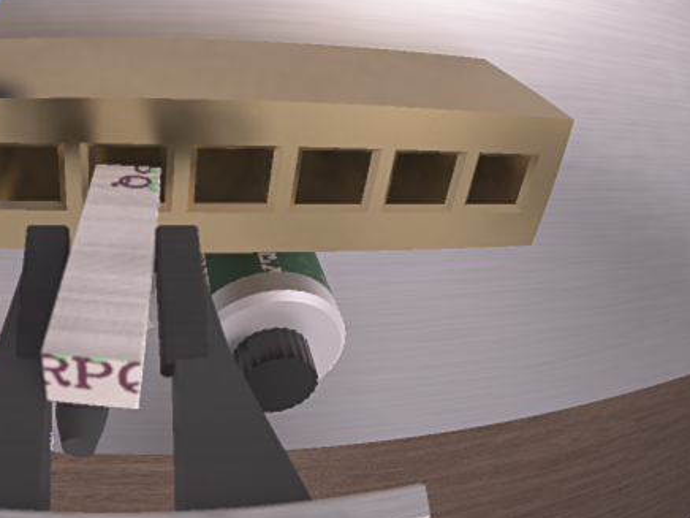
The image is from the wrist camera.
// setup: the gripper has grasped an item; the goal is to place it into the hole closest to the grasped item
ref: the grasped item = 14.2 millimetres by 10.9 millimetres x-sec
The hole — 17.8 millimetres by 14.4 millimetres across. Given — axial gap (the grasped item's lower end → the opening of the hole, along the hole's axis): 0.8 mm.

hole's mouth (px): (127, 178)
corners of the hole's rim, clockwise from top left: (87, 149), (167, 150), (165, 206), (88, 205)
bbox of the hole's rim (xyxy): [87, 149, 167, 206]
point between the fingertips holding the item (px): (112, 234)
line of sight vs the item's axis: 31°
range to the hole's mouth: 13.2 cm
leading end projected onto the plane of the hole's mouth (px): (128, 185)
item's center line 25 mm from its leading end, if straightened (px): (126, 251)
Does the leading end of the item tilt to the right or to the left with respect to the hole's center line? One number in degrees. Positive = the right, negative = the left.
5
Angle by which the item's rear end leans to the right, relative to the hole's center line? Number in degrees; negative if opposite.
-5
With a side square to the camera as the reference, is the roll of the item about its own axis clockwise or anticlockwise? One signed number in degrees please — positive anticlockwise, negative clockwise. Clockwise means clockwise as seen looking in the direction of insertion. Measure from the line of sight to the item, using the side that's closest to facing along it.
8
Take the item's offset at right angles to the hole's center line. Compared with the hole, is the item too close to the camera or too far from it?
Too far
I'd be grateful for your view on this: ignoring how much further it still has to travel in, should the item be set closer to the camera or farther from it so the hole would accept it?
closer
